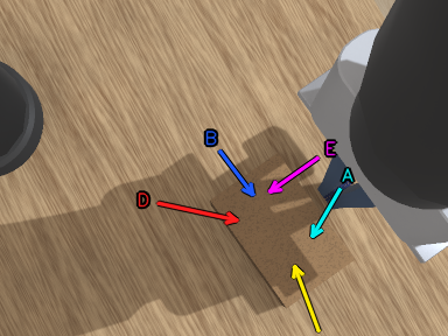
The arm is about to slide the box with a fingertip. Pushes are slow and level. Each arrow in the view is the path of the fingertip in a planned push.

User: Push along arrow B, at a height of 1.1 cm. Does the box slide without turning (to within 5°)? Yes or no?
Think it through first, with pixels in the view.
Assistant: The push goes from (220, 151) to (252, 194).
In the view, it goes mostly down.
The center of mass is at (279, 231).
The push's line passes through the center of mass.
Pushing down, through the center of mass, slides it with almost no turn.
Answer: Yes
